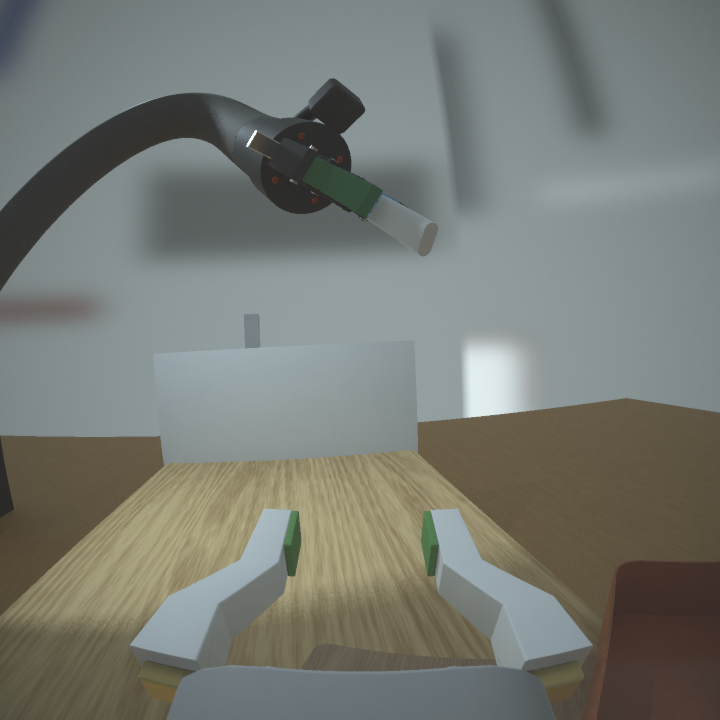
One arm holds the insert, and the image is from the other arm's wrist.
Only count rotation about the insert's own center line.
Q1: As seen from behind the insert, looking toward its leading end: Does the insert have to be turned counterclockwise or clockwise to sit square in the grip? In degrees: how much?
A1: Counterclockwise, 19 degrees
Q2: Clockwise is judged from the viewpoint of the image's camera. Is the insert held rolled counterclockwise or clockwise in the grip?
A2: Counterclockwise
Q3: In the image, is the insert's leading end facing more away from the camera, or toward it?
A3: Toward
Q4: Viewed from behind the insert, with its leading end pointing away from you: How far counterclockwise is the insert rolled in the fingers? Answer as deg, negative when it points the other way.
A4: -19
